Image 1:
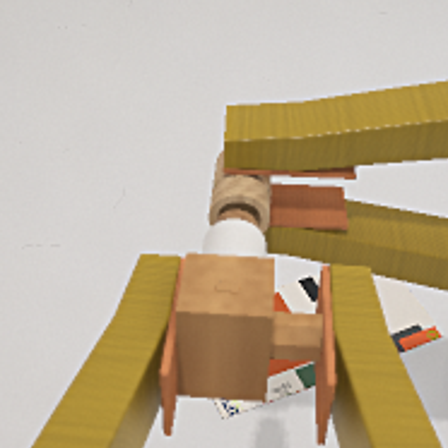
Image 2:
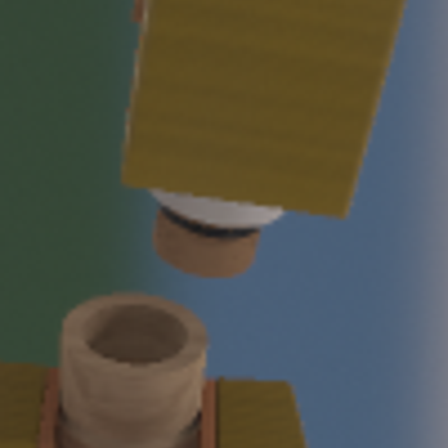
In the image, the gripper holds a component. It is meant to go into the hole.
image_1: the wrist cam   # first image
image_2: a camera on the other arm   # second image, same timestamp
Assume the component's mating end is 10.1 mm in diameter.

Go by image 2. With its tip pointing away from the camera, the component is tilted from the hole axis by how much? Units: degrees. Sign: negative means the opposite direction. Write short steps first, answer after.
If it were straight, the component would be seen about 59° from end-on
It's seen about 60° from end-on
Its tail end leans 60 - 59 = 1° farther from the camera, so its tip points closer to the camera
=> -1

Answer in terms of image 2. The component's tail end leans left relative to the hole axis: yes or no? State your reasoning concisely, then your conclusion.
Tip at [202, 251]
10 mm back along its center line: [222, 161]
If it were straight, that would be at [210, 159]
The difference has a component of 11.8 px right
At about 10.7 px/mm, that's 11.8 / 10.7 = 1.1 mm
Its tail end leans asin(1.1 / 10) = 6° that way, so its tip points left
=> No

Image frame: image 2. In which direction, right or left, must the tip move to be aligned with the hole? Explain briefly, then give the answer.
Tip at [202, 251], hole at [134, 333]
Gap along the axis ≈ 10.1 mm
Pushed straight in, it lands at [193, 336]
Its miss has a component of 59.1 px right
Scale that way ≈ 9.91 px/mm
Offset = 59.1 / 9.91 = 6.0 mm
=> Left
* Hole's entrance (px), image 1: [238, 219]
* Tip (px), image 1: [236, 227]
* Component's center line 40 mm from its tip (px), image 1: [224, 347]
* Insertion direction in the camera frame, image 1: [0.07, -0.66, 0.74]
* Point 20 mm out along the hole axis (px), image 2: [146, 156]
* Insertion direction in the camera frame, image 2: [-0.04, 0.81, 0.59]
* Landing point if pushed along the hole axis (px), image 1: [239, 200]

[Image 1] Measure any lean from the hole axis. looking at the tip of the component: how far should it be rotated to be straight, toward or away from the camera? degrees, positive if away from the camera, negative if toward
-6°
